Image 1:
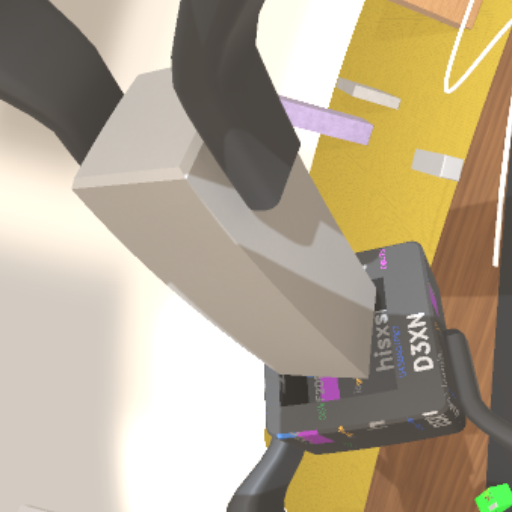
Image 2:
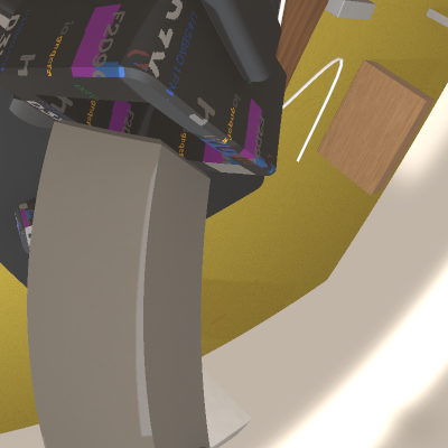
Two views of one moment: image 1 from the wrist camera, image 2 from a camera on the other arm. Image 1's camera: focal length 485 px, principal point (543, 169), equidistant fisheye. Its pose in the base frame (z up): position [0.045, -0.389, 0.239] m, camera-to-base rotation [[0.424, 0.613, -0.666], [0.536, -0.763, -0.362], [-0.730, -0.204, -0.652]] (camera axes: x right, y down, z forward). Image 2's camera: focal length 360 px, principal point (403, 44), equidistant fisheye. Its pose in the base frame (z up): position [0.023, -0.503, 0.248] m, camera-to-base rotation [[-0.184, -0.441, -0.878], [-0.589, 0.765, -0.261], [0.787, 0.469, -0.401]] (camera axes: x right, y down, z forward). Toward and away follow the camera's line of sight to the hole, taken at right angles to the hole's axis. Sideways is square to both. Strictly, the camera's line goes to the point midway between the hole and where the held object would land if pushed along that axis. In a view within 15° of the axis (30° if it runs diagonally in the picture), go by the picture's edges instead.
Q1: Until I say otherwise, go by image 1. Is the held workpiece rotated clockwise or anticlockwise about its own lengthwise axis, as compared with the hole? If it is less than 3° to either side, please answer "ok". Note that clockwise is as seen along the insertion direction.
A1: Clockwise
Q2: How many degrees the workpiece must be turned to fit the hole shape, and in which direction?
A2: 11.0° counterclockwise
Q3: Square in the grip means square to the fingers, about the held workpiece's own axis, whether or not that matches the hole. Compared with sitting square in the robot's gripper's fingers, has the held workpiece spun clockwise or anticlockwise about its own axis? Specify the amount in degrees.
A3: 3.1° anticlockwise
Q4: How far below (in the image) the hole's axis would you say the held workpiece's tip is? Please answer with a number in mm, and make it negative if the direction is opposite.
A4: -1
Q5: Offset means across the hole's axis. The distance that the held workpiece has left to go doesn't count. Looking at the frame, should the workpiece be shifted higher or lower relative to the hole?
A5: Lower
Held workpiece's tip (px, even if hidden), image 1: (329, 332)
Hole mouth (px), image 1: (331, 340)
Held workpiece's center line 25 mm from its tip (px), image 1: (279, 279)
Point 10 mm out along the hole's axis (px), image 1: (314, 323)
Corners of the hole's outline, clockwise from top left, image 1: (278, 297), (383, 277), (397, 389), (280, 406)
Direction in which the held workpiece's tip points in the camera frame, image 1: [0.01, 0.65, 0.76]
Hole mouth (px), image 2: (137, 135)
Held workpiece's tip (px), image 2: (136, 149)
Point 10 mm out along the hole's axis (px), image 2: (126, 193)
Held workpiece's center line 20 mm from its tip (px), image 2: (119, 267)
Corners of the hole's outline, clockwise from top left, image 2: (34, 94), (148, 102), (241, 165), (131, 153)
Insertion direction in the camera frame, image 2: [-0.03, -0.84, 0.54]
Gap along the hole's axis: 2 mm
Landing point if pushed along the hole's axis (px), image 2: (139, 136)
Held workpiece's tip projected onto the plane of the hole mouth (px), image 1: (333, 336)
